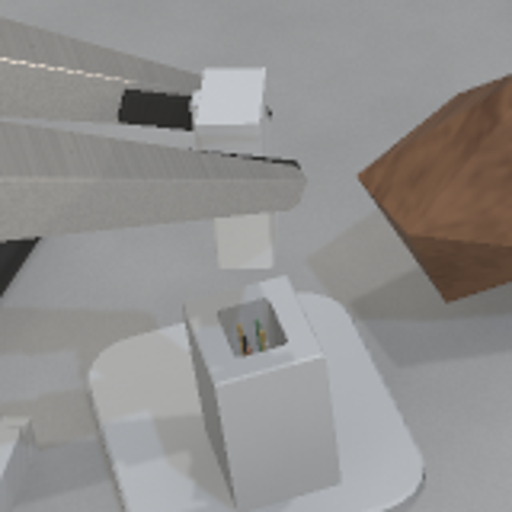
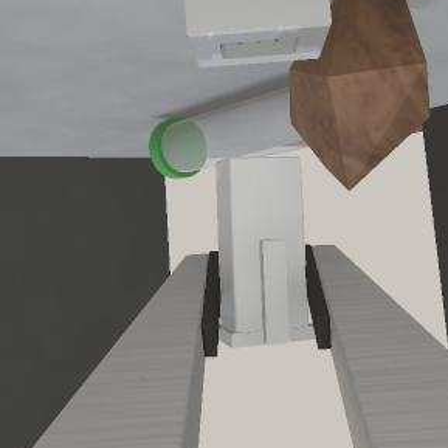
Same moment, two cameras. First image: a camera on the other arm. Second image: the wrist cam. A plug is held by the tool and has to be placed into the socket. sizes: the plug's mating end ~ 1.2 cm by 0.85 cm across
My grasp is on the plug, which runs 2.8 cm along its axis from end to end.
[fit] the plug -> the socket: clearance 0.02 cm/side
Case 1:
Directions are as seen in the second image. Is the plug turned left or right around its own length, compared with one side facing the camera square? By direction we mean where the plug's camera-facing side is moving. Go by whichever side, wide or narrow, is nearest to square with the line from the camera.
Right
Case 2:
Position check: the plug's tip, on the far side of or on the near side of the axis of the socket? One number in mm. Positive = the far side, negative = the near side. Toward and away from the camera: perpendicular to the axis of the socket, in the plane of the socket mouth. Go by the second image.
1.3
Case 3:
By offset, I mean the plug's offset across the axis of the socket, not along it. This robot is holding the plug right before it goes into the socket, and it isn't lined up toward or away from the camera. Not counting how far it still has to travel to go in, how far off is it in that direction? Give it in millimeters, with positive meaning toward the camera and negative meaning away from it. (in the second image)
-1.3 mm
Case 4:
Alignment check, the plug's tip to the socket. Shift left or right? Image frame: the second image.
Right
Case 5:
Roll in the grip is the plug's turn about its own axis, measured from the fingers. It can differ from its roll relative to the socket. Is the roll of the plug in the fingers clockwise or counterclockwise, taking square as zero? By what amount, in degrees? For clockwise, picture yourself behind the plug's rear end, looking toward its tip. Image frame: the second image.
20 deg clockwise
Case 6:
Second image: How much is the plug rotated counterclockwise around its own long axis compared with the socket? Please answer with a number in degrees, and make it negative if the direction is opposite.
-20
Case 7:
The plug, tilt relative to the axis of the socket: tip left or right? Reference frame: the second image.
Right
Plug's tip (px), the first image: (249, 244)
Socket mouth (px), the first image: (251, 327)
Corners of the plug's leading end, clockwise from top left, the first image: (225, 219), (279, 218), (274, 269), (218, 270)
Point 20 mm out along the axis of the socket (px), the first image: (236, 229)
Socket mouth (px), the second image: (259, 48)
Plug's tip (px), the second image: (257, 159)
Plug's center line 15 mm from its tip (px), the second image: (261, 253)
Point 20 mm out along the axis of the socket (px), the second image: (269, 170)
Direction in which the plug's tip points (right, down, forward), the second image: [-0.04, -0.99, 0.13]
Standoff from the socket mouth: 17.9 mm
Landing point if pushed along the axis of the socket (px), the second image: (249, 51)
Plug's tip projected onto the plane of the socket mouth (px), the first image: (262, 331)
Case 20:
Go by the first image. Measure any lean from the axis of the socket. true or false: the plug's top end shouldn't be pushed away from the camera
false
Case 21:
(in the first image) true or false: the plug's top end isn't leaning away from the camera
true
